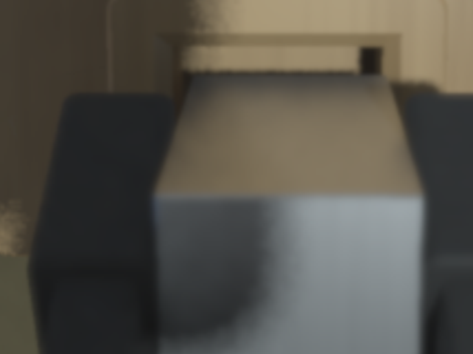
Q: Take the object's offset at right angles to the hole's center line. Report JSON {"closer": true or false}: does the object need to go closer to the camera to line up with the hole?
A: {"closer": true}

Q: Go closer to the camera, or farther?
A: Closer.

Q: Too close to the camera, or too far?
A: Too far.

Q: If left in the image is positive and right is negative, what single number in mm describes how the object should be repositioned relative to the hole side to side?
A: +1 mm
